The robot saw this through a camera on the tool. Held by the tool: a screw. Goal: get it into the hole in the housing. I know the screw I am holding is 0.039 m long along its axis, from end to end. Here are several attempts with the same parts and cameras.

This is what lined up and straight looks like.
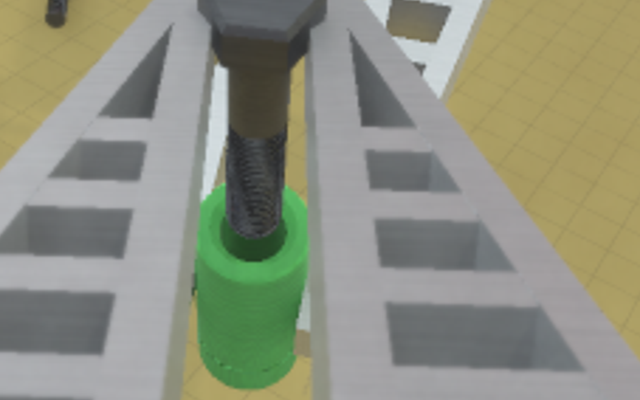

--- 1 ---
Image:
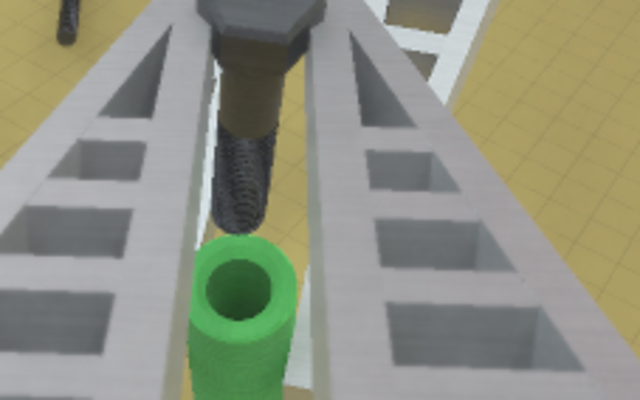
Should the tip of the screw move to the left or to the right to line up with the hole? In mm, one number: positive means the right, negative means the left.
0

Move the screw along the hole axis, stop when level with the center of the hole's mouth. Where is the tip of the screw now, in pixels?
(239, 247)

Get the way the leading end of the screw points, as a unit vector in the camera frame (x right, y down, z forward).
[-0.08, 0.60, 0.80]

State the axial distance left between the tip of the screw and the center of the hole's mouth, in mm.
8 mm

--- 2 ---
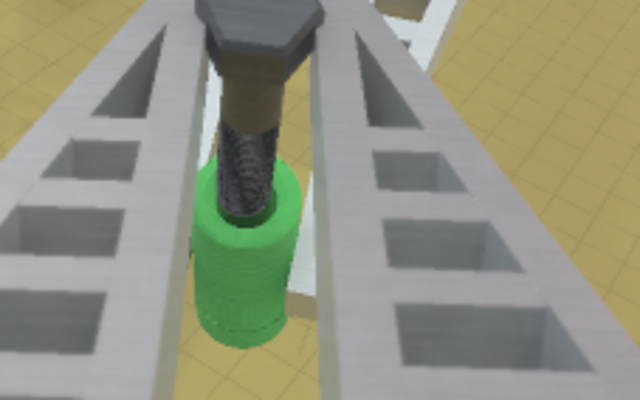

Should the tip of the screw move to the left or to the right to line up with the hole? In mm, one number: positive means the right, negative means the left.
0

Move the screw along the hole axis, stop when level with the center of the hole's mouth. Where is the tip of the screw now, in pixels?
(242, 228)

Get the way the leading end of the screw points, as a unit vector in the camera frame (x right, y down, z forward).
[-0.06, 0.53, 0.85]

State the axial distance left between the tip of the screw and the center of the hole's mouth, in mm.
9 mm

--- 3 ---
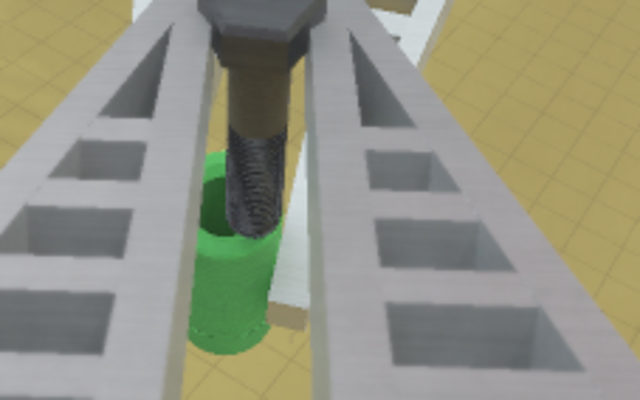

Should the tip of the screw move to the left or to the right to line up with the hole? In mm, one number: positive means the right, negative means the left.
-3

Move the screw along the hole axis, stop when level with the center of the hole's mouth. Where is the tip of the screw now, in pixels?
(253, 226)

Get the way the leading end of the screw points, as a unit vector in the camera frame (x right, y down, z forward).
[-0.03, 0.61, 0.79]

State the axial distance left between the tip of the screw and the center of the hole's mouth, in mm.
3 mm

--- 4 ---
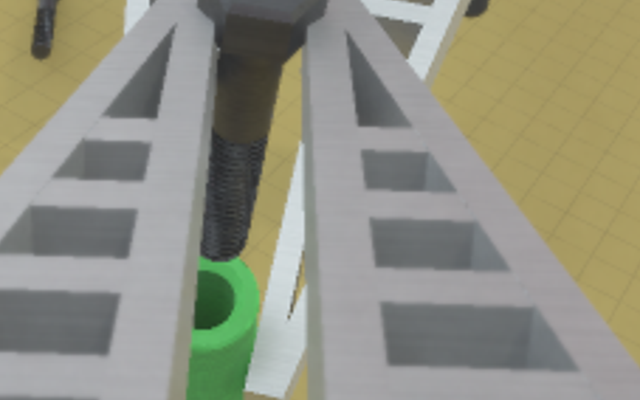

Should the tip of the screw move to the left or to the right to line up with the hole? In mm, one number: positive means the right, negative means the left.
-2

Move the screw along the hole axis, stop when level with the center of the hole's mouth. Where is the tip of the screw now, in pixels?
(218, 307)

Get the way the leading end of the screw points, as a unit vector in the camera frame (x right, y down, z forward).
[-0.14, 0.69, 0.71]

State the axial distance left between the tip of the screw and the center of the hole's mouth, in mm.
17 mm

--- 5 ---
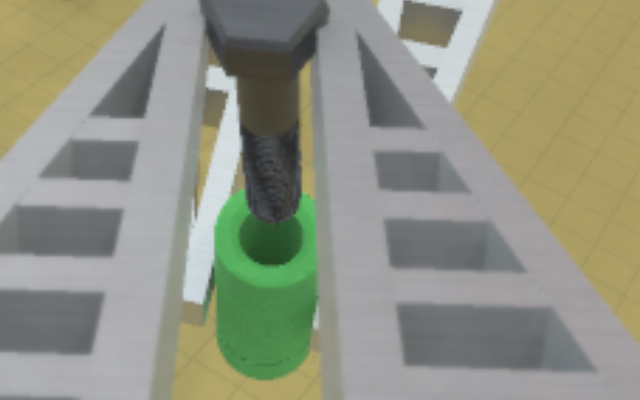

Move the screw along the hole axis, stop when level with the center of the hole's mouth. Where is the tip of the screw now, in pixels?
(271, 231)

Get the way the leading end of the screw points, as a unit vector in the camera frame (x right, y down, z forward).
[0.02, 0.55, 0.83]

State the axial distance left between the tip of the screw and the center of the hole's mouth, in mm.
8 mm

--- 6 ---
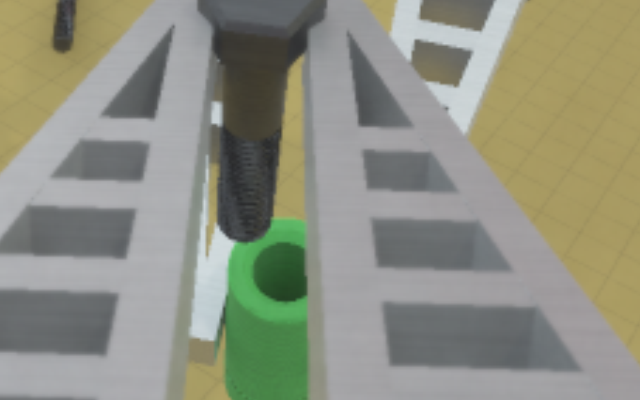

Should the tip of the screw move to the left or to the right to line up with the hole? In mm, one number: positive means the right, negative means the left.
5

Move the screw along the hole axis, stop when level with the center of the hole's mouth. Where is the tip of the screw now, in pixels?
(242, 259)

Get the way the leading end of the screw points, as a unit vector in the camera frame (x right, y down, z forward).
[-0.06, 0.62, 0.78]

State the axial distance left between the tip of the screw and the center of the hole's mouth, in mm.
9 mm

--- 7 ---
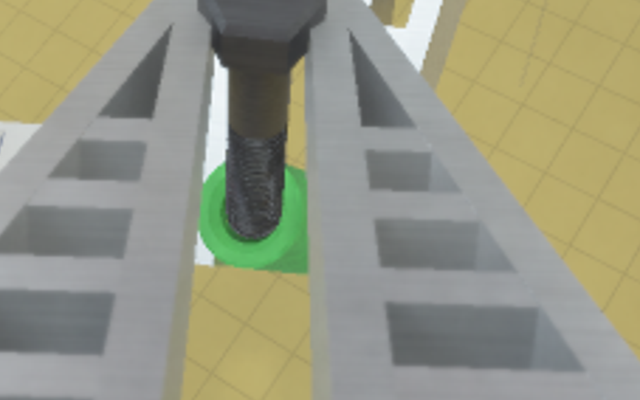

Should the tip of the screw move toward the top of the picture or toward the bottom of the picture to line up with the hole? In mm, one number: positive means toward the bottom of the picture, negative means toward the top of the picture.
0

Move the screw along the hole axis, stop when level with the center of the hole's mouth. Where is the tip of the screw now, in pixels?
(279, 220)

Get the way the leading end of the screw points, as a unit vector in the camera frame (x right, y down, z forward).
[-0.03, 0.61, 0.79]

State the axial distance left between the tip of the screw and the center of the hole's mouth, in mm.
8 mm
